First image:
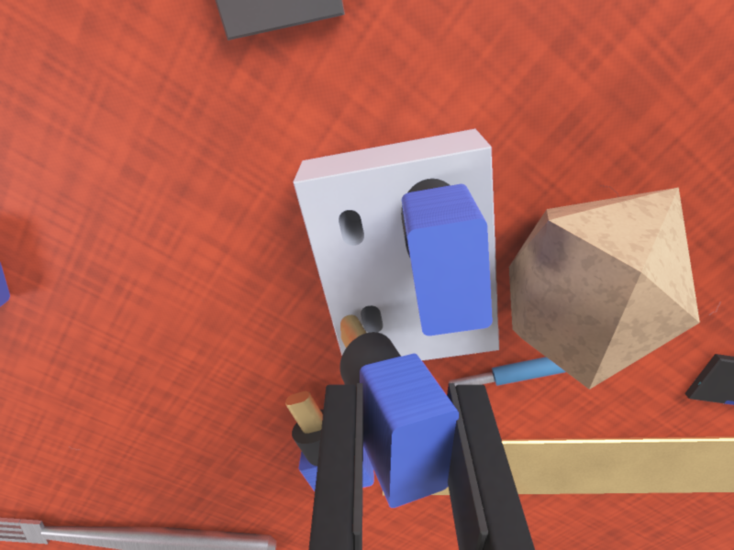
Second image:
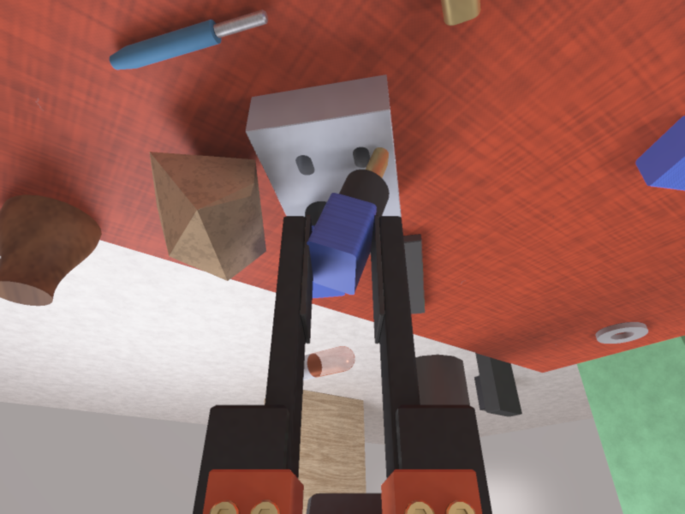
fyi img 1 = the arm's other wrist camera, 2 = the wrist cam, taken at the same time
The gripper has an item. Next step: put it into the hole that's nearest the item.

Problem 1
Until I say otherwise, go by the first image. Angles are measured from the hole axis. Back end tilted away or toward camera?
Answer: toward
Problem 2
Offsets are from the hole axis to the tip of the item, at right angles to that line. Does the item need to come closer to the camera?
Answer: Yes.
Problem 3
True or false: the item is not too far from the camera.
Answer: False
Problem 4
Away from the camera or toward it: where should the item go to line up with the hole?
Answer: Toward it
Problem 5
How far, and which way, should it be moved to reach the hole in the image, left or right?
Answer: 7 mm right
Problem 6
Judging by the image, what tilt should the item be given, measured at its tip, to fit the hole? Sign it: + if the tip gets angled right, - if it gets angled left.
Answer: 20.2°
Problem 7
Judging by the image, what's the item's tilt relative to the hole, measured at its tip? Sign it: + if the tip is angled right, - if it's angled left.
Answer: -20.2°
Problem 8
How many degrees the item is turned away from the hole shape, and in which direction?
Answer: 10.5° clockwise
